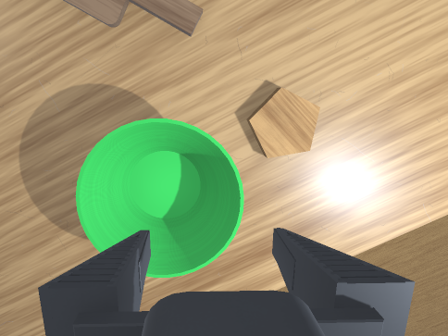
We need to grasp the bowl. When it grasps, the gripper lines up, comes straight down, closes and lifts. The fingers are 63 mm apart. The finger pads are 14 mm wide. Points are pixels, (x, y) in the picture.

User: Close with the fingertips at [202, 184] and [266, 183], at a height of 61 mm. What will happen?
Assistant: It swings in the fingers, since they grip too far from its center of mass.
